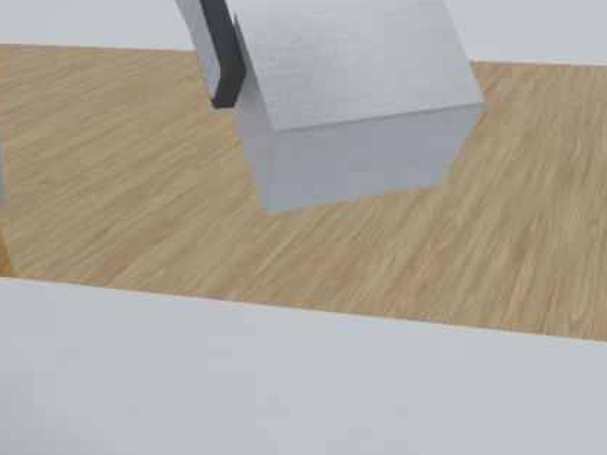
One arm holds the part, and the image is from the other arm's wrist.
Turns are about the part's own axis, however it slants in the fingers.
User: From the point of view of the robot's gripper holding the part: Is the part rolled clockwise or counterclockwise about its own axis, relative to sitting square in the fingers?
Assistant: clockwise
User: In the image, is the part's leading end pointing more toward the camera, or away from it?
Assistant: toward
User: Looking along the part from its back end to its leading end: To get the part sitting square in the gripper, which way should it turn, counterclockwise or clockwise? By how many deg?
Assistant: counterclockwise, 7°
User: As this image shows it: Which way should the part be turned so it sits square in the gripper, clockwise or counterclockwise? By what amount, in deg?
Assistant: clockwise, 7°
